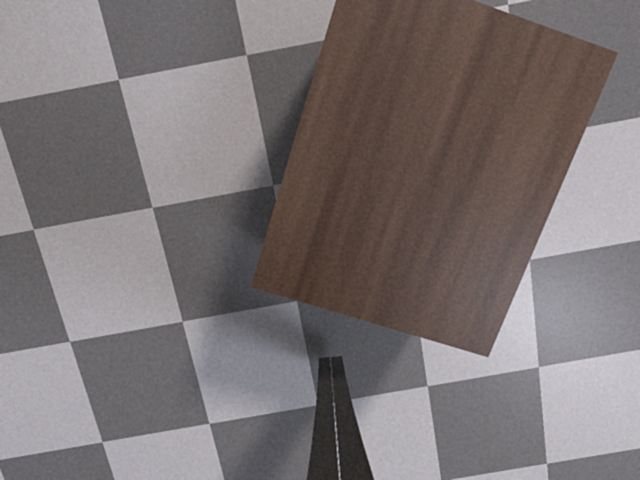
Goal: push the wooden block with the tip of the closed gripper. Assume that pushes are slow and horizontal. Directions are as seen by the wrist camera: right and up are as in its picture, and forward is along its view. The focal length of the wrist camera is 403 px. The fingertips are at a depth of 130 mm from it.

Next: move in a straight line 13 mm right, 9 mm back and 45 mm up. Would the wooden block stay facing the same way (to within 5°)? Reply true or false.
true

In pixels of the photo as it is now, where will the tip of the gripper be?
[376, 225]

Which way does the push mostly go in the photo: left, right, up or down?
up

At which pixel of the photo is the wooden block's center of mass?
[404, 172]

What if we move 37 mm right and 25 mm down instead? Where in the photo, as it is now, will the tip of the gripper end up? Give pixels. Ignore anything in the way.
[445, 443]
